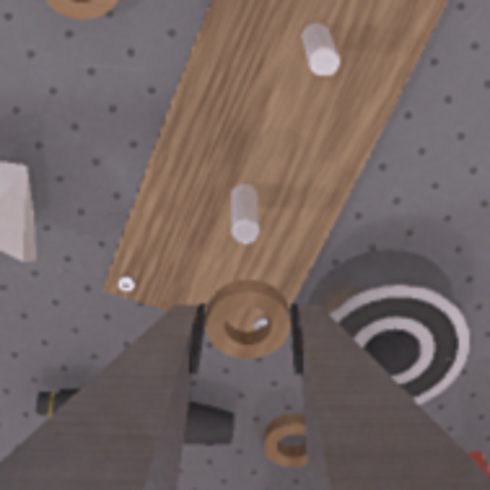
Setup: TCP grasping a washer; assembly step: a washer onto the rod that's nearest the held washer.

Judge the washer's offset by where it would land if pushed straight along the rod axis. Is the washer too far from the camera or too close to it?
Too far from the camera, by 15.2 mm.

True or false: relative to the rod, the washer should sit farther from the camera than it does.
False

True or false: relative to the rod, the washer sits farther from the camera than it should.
True
